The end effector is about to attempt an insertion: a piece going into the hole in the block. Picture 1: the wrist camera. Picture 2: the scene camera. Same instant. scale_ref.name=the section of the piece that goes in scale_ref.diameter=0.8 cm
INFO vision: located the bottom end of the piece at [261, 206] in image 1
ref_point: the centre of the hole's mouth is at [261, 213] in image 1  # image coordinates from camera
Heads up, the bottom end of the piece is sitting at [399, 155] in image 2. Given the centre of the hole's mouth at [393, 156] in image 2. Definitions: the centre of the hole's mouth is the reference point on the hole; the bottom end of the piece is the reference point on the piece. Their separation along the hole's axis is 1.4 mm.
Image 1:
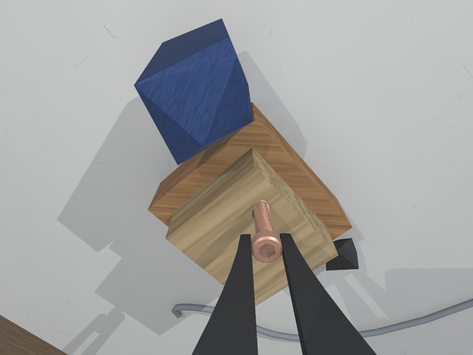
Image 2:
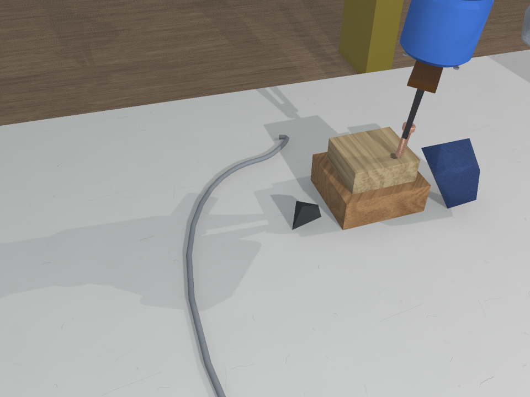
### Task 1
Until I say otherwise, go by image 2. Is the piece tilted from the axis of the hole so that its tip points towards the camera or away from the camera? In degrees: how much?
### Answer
Away, 0.6 degrees
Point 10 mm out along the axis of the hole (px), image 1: [262, 224]
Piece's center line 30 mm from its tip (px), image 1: [265, 239]
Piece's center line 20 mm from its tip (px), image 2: [404, 140]
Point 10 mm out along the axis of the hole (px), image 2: [395, 147]
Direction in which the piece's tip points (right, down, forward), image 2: [-0.10, 0.73, 0.68]
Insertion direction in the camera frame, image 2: [-0.01, 0.76, 0.65]
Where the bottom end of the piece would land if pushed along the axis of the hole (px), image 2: [398, 157]
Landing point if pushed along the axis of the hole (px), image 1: [260, 205]
